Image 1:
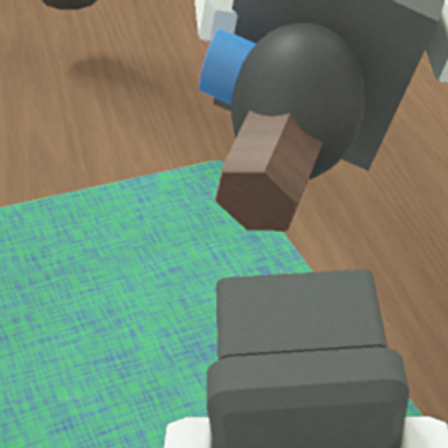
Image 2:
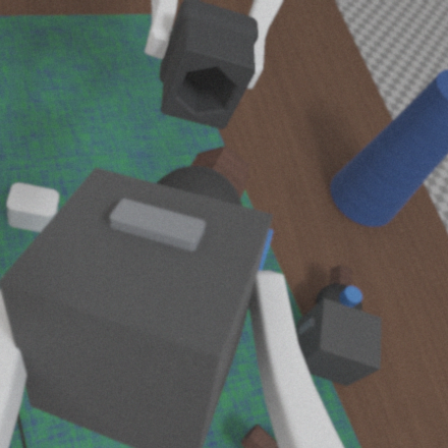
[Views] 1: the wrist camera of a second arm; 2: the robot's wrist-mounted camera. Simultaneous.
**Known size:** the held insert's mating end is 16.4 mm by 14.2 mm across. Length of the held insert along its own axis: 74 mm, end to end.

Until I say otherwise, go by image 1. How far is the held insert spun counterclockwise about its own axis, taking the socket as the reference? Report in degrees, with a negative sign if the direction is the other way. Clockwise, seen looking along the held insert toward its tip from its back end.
+16
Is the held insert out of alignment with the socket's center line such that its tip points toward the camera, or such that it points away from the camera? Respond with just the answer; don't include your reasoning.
away
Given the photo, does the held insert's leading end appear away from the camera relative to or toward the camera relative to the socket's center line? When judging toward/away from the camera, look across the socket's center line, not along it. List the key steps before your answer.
Image 1: tip at [254, 202], socket at [295, 333]
Image 2: tip at [222, 170], socket at [206, 92]
Let g be the gap along the axis, d the offset away from image 1's camera, and s the offset to the right in image 1
s ≈ -4.6 mm
In image 1 it looks 23.3 mm out along the axis: 0.72 g - 0.69 d - 0.02 s = 23.3
In image 2 it looks 20.0 mm out along the axis: 0.63 g + 0.72 d - 0.29 s = 20.0
Solving: g = 31.0 mm, d = -1.2 mm
So: toward
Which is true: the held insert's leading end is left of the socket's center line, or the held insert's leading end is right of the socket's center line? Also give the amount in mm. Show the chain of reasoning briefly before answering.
Tip at [254, 202], socket at [295, 333]
Gap along the axis ≈ 31.0 mm
Pushed straight in, it lands at [264, 330]
Its miss has a component of 30.7 px left
Scale that way ≈ 6.62 px/mm
Offset = 30.7 / 6.62 = 4.6 mm
So: left, 4.6 mm
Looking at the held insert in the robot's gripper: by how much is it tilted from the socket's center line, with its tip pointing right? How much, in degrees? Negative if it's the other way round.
-21
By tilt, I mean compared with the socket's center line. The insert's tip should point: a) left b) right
b
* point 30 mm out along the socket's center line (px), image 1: [282, 210]
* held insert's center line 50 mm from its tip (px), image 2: [155, 295]
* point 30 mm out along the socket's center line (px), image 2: [204, 166]
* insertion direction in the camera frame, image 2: [0.07, -0.85, 0.52]
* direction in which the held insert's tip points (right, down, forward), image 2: [0.38, -0.66, 0.65]
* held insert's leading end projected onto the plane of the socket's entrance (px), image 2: [221, 93]
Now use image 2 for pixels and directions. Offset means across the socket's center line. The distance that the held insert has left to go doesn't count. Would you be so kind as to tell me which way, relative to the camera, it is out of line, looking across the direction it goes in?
Away from the camera
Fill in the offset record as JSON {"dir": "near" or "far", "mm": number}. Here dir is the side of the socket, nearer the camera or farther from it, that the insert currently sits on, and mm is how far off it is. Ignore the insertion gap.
{"dir": "far", "mm": 0.6}
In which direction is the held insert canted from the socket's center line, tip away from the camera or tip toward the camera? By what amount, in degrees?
away, 15°
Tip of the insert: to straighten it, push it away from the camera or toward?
Toward
